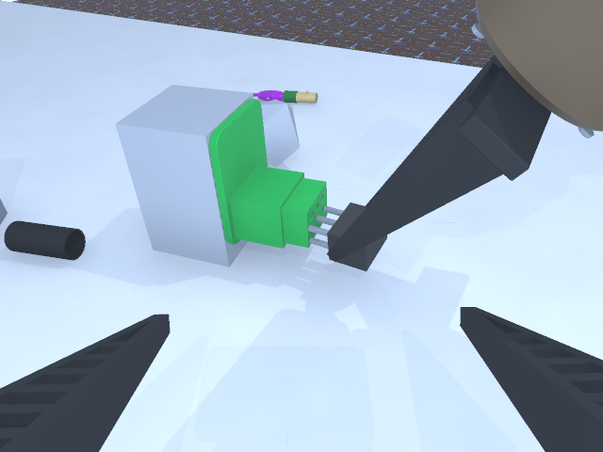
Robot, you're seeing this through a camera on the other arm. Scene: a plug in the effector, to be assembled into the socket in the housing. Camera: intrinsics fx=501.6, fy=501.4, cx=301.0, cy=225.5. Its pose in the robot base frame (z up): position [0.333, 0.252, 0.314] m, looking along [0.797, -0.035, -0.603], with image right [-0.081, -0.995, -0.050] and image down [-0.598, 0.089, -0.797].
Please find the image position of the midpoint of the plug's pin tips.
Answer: (318, 224)

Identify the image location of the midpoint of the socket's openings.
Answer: (317, 214)

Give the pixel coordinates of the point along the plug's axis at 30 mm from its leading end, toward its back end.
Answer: (374, 240)

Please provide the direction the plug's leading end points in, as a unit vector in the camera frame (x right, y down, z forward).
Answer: [-0.87, -0.26, 0.43]

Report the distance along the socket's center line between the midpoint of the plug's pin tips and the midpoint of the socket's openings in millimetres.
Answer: 1.7 mm

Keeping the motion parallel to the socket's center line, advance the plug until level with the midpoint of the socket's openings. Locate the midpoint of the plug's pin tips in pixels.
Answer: (314, 223)

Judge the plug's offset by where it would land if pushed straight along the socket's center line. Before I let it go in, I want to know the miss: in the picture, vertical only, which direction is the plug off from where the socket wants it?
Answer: Down

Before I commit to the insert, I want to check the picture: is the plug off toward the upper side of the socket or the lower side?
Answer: It's off toward the lower side in the picture.

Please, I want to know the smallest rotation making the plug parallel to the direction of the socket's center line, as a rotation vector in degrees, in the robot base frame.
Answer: [0, 0, 9]

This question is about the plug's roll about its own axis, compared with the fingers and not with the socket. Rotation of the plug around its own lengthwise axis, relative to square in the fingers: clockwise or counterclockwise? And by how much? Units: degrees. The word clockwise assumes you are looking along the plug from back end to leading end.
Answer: Counterclockwise, 4 degrees

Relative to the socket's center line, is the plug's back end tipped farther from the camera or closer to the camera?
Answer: Closer

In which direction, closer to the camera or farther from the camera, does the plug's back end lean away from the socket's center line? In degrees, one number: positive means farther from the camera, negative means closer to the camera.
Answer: -7

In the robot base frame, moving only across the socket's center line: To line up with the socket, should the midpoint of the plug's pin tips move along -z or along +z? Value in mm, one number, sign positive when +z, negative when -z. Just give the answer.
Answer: 2.7

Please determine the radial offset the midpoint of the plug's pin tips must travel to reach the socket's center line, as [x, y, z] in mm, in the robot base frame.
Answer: [4.2, -2.0, 2.7]

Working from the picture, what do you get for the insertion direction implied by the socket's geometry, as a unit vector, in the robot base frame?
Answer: [0.43, 0.90, 0.00]

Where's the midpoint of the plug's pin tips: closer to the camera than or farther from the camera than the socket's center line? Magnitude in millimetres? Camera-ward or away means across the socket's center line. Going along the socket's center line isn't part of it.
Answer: Closer, 2.0 mm

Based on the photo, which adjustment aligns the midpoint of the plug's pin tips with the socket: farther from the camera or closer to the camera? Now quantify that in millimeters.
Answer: Farther, 2.0 mm

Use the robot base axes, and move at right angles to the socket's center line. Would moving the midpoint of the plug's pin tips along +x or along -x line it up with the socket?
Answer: +x
